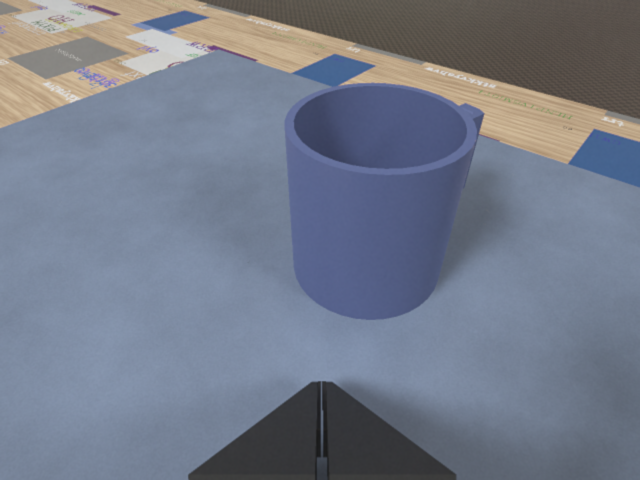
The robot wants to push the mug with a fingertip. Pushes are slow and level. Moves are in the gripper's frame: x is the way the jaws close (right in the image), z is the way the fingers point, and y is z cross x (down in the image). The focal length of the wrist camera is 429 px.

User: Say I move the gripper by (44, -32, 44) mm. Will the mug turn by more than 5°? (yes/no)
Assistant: yes

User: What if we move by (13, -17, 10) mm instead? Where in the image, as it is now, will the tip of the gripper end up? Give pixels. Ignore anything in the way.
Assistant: (357, 336)
